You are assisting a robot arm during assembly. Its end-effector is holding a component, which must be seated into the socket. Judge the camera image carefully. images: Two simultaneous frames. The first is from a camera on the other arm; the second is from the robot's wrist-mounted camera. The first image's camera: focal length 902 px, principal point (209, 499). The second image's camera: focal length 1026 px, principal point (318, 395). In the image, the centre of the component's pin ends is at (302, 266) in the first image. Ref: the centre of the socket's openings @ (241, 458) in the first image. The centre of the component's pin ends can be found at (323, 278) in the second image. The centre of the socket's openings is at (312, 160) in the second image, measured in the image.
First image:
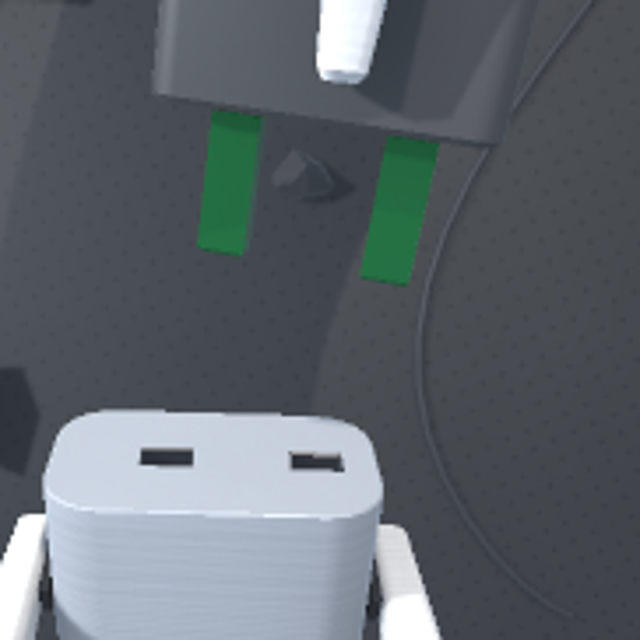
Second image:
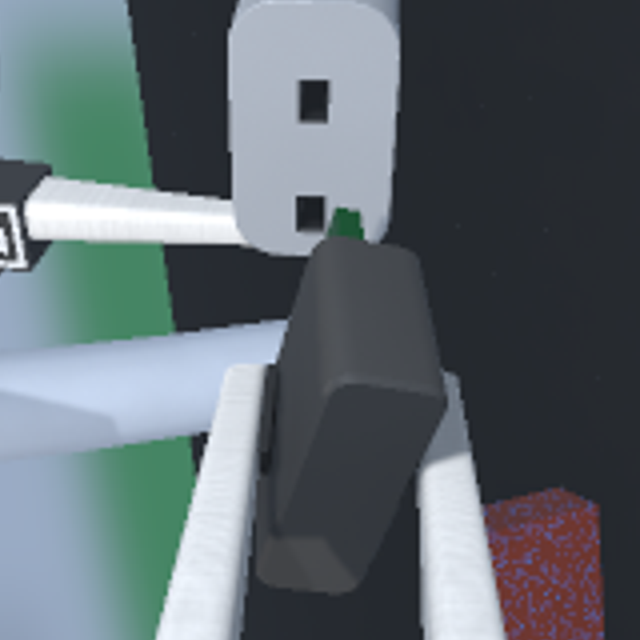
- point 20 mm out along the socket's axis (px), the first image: (248, 331)
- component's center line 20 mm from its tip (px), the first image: (329, 104)
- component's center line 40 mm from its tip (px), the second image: (341, 461)
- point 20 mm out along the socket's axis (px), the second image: (306, 215)
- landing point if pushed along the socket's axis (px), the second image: (328, 195)
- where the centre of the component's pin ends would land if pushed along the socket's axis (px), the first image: (287, 449)
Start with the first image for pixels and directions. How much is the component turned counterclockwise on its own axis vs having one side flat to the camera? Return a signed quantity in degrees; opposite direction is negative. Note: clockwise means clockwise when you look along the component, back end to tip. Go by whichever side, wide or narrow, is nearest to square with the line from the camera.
-7
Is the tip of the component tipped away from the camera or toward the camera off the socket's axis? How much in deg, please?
toward, 6°
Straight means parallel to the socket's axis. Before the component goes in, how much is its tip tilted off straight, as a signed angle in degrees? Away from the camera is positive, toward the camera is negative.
-6°
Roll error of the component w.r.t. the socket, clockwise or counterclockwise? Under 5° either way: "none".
clockwise
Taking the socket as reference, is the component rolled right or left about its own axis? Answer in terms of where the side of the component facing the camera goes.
left
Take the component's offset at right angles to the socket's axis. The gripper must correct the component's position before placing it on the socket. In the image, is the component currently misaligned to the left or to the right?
To the right
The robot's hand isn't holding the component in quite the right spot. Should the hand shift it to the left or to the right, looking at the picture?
It should shift it to the left.
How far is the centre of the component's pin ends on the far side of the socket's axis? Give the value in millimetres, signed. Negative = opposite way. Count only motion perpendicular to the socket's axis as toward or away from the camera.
3.6
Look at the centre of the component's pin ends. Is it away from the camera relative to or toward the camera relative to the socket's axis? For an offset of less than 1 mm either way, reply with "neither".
away
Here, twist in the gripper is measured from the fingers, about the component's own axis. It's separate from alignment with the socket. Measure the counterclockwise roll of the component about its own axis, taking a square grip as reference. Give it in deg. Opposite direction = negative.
-15
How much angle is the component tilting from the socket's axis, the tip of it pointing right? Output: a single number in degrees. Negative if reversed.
-5
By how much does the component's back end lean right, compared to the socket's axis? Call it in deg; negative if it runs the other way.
5
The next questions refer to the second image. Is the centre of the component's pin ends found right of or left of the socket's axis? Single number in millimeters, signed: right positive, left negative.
3.5
